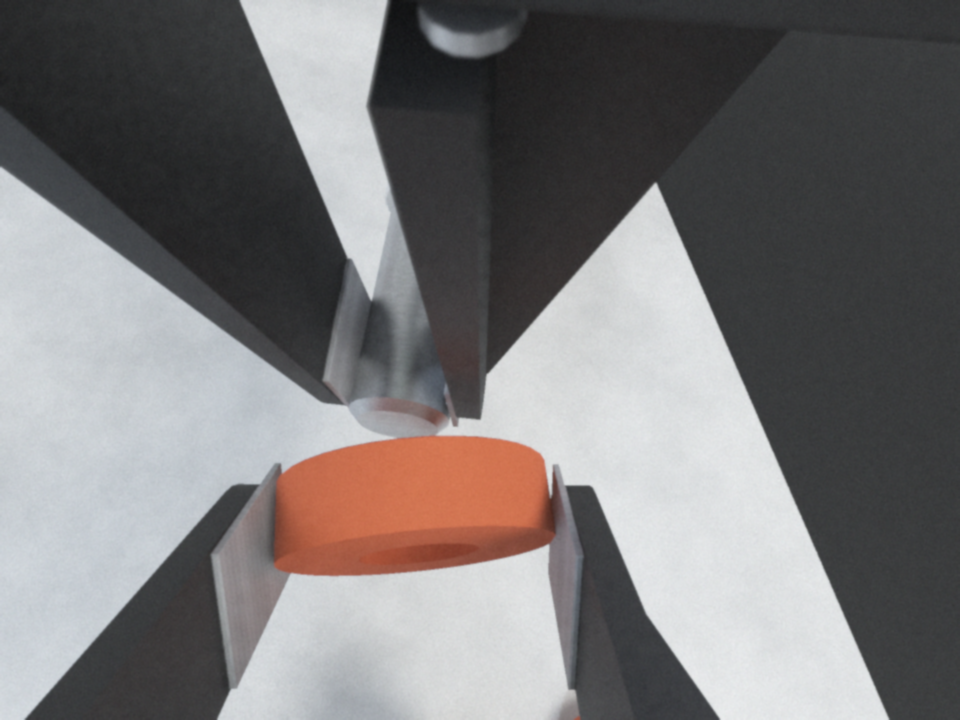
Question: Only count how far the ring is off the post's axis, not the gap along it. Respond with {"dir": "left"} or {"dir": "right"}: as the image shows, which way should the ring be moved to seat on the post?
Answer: {"dir": "left"}

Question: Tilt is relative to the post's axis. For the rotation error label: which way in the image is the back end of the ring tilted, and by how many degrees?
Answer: Right, 13°
